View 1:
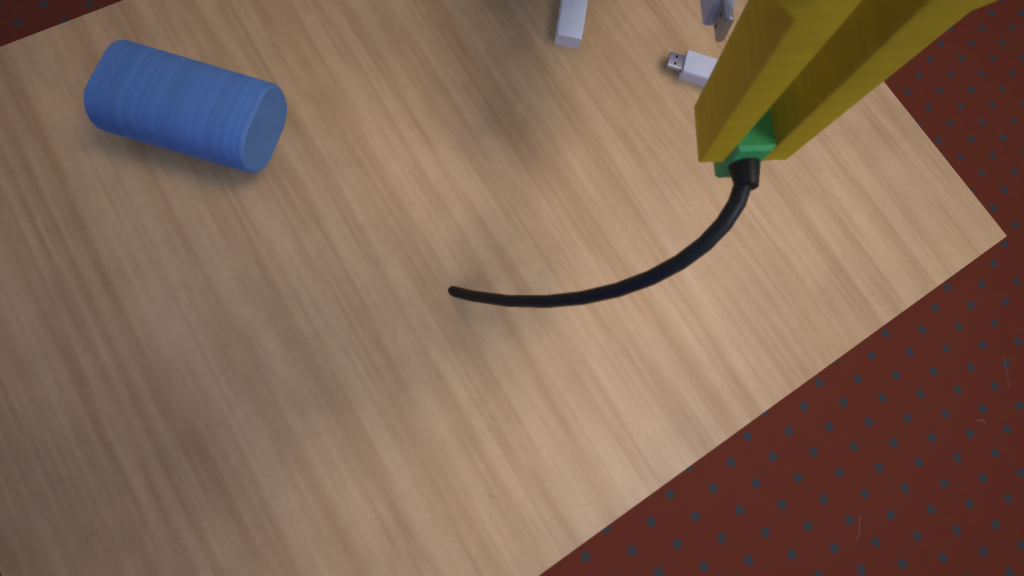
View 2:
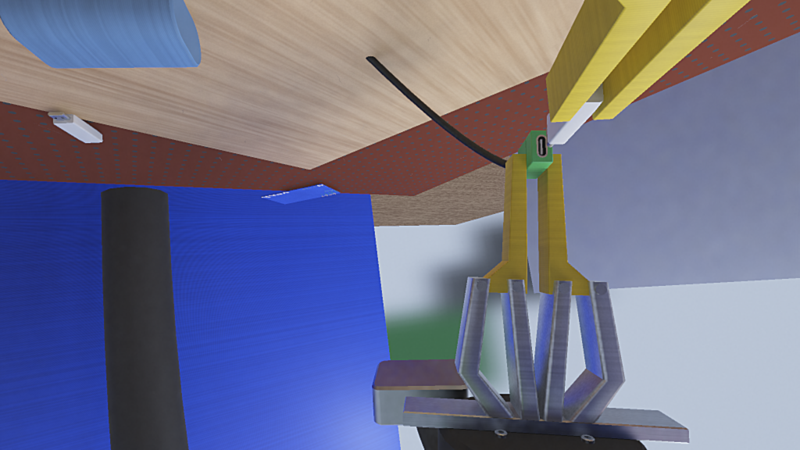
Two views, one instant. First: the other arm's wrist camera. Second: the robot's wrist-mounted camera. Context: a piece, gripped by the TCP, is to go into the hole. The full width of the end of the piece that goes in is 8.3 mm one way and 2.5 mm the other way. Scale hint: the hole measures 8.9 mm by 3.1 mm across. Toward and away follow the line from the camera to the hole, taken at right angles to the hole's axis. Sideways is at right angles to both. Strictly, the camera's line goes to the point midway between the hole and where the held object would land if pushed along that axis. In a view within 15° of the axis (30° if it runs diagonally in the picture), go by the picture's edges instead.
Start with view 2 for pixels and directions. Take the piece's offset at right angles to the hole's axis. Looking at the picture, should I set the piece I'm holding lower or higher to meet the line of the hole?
higher
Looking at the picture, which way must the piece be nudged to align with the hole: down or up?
Up
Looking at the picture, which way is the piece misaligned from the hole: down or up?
Down
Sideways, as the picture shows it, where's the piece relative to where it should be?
Too far left
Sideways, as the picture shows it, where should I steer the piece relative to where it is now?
Further right
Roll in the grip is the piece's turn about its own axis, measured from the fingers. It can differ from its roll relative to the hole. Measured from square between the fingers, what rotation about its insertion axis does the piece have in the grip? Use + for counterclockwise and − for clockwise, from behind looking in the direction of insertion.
-3°
